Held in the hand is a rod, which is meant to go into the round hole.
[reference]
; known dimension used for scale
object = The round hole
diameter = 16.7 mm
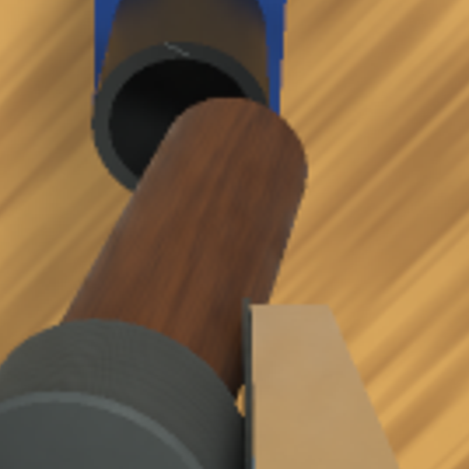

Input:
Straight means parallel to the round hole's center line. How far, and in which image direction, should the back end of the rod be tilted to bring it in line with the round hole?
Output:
10.5° to the right
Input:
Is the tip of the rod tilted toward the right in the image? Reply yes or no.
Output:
yes
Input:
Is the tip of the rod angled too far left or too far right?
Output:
Too far right
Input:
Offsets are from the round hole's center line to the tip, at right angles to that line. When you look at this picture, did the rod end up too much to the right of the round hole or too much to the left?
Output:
right
